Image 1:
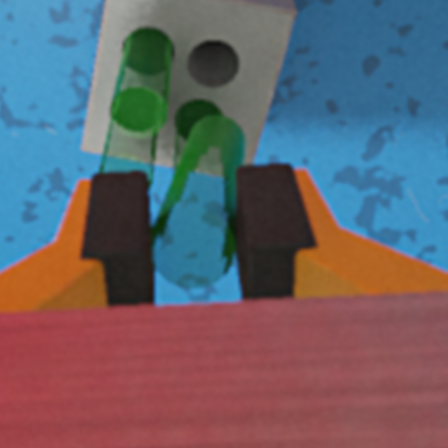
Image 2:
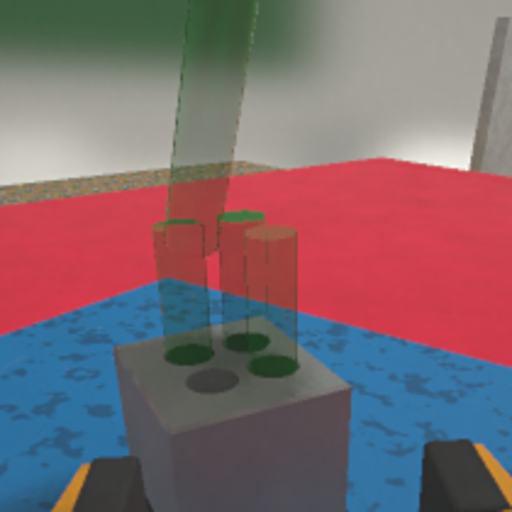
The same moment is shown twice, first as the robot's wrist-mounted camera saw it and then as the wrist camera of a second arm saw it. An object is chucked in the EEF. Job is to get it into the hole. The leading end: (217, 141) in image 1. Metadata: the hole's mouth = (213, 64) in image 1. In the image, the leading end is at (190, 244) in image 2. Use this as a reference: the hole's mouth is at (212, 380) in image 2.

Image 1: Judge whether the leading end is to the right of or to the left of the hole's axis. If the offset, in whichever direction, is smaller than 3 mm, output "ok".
ok
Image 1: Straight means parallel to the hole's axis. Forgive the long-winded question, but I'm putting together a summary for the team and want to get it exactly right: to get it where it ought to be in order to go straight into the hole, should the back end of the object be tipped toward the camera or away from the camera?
Away
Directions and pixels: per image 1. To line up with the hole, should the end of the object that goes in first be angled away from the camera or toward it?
toward
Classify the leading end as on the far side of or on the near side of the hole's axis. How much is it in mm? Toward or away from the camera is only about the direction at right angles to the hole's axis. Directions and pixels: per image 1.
Far side, 4.7 mm
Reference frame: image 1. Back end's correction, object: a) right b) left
a
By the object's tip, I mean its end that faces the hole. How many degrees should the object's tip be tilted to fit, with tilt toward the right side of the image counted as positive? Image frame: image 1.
-4°
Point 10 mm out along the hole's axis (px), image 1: (213, 78)
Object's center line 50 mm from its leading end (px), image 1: (200, 208)
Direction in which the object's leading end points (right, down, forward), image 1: [0.12, -0.21, 0.97]
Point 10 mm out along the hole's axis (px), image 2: (209, 347)
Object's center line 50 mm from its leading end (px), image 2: (221, 17)
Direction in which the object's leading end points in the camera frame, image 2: [-0.19, 0.76, 0.63]
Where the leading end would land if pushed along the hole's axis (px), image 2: (201, 375)
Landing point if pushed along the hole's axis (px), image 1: (215, 79)
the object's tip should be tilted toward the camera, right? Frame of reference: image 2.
yes
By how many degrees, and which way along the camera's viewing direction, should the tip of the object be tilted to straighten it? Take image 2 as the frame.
11° toward the camera
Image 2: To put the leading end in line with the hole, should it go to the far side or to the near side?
Near side
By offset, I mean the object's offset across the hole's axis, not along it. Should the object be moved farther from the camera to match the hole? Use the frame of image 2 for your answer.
No
